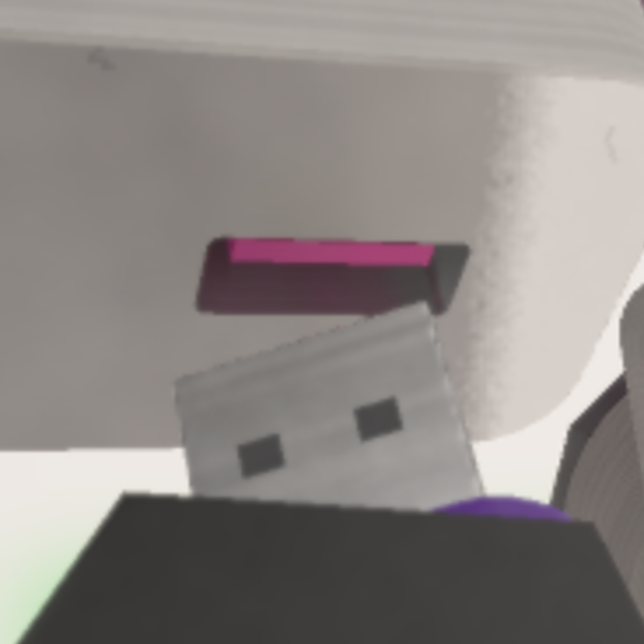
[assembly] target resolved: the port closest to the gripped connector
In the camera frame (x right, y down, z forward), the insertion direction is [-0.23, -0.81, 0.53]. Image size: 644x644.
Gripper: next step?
Turn the gripped connector 28 degrees clockwise, as seen from its tail end. Move the gripped connector 2 mm right. Then guide it straight in.
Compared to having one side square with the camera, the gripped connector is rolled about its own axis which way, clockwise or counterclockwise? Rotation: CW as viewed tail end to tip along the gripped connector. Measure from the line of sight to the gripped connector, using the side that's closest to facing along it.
counterclockwise
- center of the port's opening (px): [333, 278]
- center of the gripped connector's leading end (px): [310, 366]
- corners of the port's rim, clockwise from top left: [208, 236], [474, 243], [446, 316], [192, 313]
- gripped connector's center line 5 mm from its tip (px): [330, 452]
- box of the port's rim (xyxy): [192, 236, 474, 316]
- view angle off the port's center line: 49 degrees
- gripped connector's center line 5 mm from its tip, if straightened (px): [330, 452]
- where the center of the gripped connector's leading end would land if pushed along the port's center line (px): [293, 289]
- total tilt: 0 degrees
